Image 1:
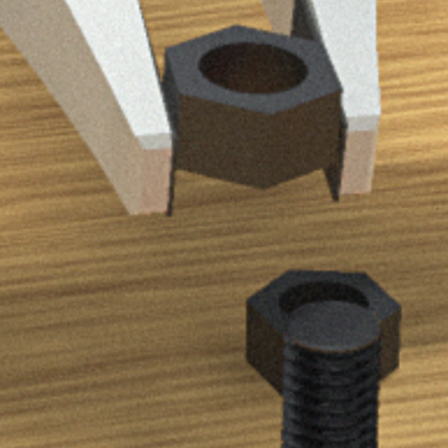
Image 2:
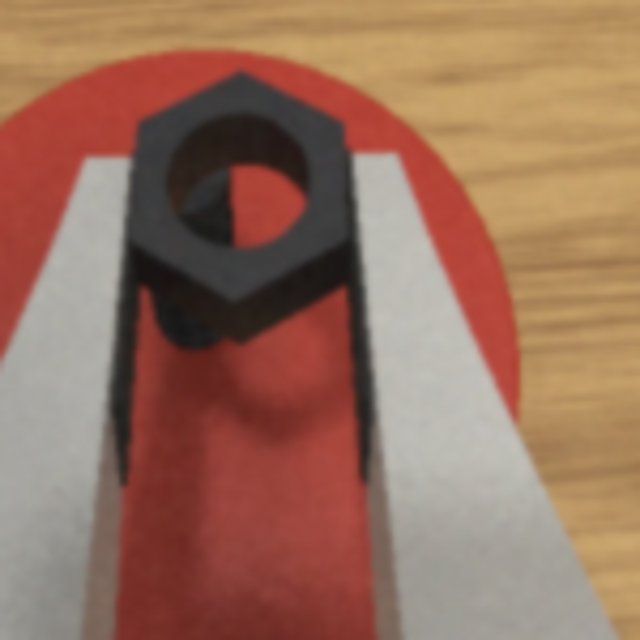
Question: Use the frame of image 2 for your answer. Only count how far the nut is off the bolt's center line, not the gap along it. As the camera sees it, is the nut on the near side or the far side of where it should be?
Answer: the near side

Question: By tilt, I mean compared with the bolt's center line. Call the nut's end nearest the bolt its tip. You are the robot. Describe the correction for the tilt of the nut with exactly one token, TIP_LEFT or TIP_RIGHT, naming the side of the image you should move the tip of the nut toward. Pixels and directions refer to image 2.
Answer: TIP_LEFT

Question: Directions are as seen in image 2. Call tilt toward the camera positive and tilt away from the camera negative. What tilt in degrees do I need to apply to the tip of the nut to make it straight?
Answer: -4°

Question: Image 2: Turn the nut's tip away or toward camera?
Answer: away

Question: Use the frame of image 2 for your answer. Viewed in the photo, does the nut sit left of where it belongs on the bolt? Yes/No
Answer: No

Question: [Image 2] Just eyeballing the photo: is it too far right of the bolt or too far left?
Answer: It's too far right.

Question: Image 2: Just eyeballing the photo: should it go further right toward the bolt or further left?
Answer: It should go further left.
